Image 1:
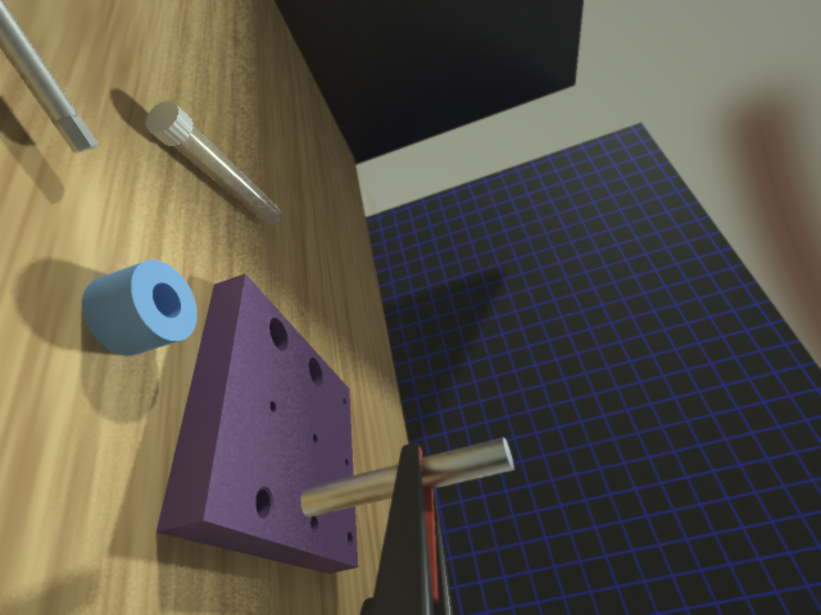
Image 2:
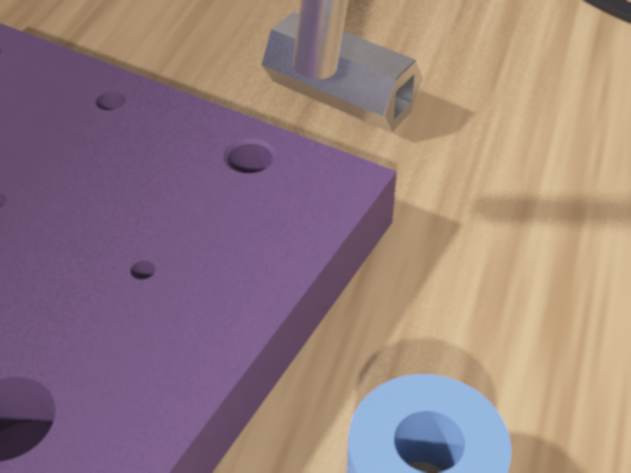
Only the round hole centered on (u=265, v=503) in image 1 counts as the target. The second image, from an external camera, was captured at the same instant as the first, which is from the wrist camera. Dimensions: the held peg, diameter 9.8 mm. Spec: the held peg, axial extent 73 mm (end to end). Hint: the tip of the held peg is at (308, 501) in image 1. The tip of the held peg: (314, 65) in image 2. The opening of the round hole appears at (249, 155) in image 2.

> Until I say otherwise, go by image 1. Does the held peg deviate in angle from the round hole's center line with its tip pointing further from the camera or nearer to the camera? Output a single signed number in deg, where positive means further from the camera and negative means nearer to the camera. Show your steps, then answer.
If it were straight, the held peg would be seen about 63° from end-on
It's seen about 57° from end-on
Its back end leans 63 - 57 = 6° nearer to the camera, so its tip points further from the camera
Answer: +6
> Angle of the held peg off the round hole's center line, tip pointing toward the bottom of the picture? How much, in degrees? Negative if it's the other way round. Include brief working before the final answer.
Tip at (308, 501)
50 mm back along its center line: (440, 469)
If it were straight, that would be at (444, 468)
The difference has a component of 0.6 px toward the bottom of the picture
At about 3.25 px/mm, that's 0.6 / 3.25 = 0.2 mm
Its back end leans asin(0.2 / 50) = 0° that way
Answer: 0
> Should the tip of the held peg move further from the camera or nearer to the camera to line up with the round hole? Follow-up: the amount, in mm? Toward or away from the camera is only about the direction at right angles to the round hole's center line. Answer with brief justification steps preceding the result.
Image 1: tip at (308, 501), round hole at (265, 503)
Image 2: tip at (314, 65), round hole at (249, 155)
Let g be the gap along the axis, d the offset away from image 1's camera, and s the offset downward in image 1
s ≈ 3.2 mm
In image 1 it looks 14.3 mm out along the axis: 0.85 g + 0.52 d - 0.01 s = 14.3
In image 2 it looks 15.8 mm across the axis (right is positive): -0.96 d + 0.28 s = 15.8
Solving: g = 26.4 mm, d = -15.5 mm
Answer: Further, 15.5 mm
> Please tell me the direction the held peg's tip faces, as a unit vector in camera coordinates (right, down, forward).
[-0.91, 0.32, 0.25]
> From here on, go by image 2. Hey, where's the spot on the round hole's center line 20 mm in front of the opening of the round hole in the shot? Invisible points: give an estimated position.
(245, 89)
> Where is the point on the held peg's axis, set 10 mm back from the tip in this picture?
(320, 27)
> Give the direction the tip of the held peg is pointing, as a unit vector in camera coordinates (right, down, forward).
[-0.12, 0.67, 0.73]
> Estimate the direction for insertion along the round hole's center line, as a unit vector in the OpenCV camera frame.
[0.00, 0.69, 0.73]
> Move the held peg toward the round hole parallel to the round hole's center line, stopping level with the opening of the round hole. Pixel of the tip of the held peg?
(315, 154)
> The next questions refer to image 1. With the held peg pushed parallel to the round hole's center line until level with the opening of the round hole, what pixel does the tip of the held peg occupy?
(242, 518)
